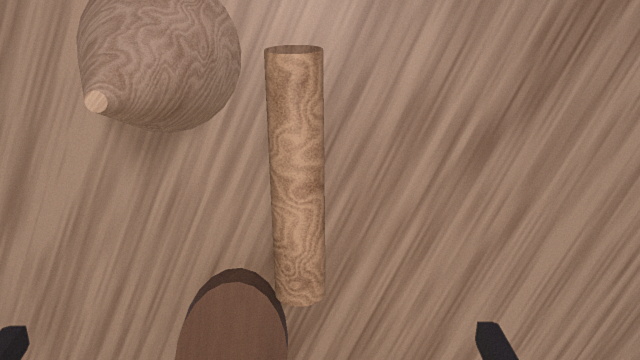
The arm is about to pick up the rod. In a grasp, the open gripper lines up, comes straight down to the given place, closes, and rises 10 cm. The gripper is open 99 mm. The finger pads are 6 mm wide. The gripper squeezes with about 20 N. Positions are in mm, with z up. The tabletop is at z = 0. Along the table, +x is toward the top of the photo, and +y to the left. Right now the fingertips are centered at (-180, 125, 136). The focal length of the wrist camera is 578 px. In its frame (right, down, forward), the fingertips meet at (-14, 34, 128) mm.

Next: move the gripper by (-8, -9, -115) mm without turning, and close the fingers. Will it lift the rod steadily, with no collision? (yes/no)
no

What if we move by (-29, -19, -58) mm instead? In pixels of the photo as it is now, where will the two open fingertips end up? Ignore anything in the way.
(177, 298) and (473, 296)

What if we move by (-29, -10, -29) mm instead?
(128, 354) and (473, 350)

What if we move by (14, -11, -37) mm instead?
(120, 206) and (484, 206)

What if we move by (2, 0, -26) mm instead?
(70, 264) and (449, 262)

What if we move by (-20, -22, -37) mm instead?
(172, 311) and (508, 309)

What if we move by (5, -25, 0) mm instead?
(138, 312) and (587, 309)
